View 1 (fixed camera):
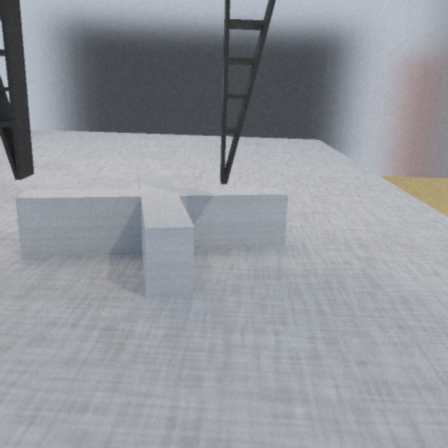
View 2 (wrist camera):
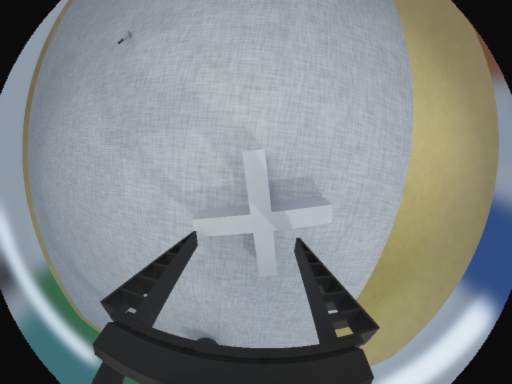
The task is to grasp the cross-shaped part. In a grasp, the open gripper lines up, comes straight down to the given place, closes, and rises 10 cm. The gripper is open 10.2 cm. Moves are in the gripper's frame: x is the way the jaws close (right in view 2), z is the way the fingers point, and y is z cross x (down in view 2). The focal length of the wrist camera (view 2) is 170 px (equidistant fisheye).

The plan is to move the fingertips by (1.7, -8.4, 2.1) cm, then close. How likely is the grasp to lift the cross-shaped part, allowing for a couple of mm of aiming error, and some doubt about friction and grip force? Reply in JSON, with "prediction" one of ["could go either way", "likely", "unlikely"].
{"prediction": "likely"}

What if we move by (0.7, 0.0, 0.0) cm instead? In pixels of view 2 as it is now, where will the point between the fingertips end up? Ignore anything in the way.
(252, 243)

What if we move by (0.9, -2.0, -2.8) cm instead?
(253, 240)

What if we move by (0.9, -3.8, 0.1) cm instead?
(255, 208)

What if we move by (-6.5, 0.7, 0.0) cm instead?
(186, 242)

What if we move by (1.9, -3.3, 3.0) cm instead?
(265, 203)

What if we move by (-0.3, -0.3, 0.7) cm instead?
(242, 236)

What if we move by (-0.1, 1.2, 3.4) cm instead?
(246, 236)

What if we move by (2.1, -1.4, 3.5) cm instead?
(265, 217)
